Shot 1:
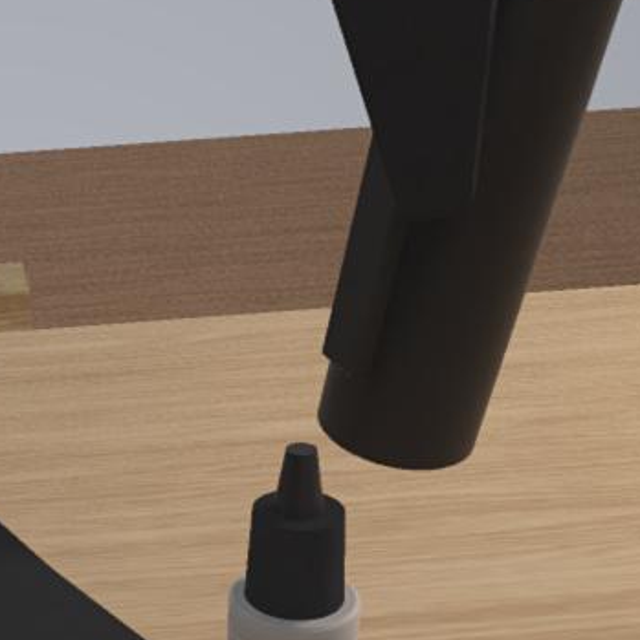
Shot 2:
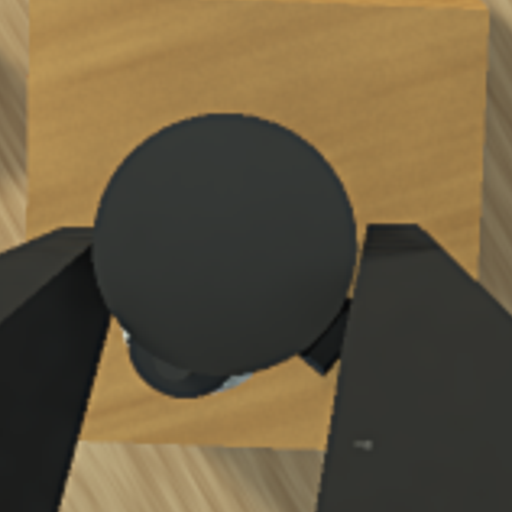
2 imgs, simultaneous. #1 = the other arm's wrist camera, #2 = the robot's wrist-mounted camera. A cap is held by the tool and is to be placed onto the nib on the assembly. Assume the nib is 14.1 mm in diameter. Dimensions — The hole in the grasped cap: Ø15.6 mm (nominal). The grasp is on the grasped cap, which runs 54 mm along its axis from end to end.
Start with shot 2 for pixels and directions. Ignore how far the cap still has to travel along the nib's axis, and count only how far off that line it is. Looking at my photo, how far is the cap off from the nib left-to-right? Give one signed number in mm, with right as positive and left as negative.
+6.6 mm
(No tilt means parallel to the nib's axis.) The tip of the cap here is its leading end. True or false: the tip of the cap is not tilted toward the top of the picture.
True
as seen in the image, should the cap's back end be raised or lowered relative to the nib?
it should be lowered.
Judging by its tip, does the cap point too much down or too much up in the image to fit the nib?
down
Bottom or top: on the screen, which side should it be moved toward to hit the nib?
bottom
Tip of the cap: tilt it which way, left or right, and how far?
6° to the right
